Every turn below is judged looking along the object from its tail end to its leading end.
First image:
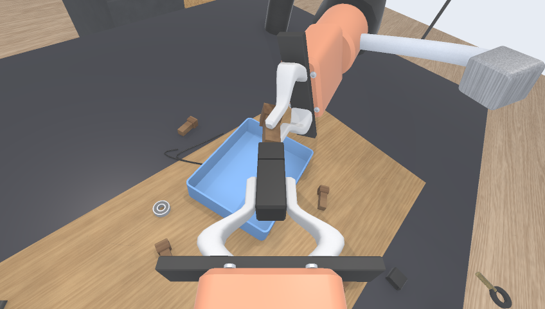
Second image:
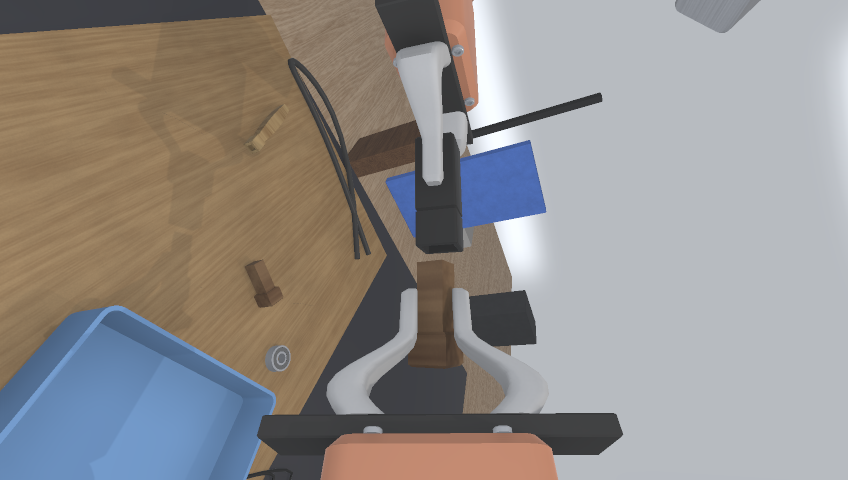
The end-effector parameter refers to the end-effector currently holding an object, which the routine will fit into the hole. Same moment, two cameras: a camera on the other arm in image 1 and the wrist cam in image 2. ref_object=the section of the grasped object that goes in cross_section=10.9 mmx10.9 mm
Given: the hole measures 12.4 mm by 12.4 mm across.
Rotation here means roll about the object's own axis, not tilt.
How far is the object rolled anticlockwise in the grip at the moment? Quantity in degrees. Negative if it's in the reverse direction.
27

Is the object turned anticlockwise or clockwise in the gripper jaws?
anticlockwise
